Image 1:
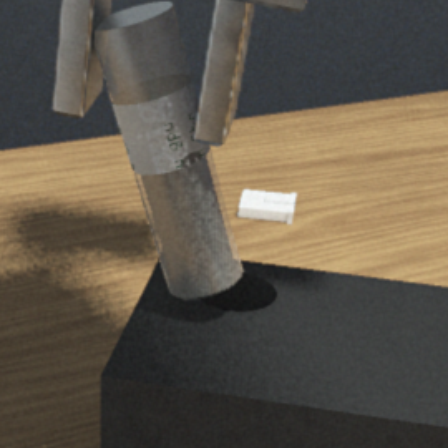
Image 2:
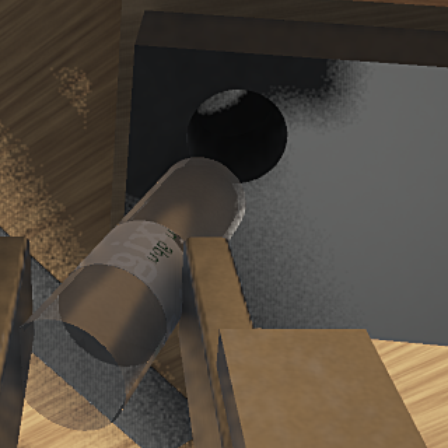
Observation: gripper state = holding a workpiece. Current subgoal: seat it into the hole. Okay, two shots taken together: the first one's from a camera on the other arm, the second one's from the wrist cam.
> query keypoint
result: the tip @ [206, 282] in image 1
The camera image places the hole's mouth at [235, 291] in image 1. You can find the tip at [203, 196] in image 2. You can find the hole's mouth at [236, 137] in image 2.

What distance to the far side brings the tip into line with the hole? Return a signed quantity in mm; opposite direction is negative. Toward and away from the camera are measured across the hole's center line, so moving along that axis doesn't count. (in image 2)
-9.8

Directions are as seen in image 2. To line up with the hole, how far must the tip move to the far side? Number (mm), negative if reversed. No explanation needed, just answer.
-9.8

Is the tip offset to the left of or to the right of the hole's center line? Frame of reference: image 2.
left

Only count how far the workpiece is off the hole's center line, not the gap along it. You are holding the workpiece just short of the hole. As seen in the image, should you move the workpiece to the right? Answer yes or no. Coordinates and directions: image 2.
Yes

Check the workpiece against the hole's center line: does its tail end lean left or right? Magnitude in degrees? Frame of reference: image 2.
18° left

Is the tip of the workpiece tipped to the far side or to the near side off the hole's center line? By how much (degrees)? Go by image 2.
3° to the far side

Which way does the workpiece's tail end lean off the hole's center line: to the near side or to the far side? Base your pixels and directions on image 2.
near side
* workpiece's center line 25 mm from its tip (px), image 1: [179, 187]
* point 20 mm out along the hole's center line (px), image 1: [241, 218]
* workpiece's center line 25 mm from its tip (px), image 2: [162, 249]
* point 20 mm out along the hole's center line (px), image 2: [241, 175]
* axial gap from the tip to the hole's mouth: 7.1 mm
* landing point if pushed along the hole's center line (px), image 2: [203, 183]
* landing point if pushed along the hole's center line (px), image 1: [205, 308]
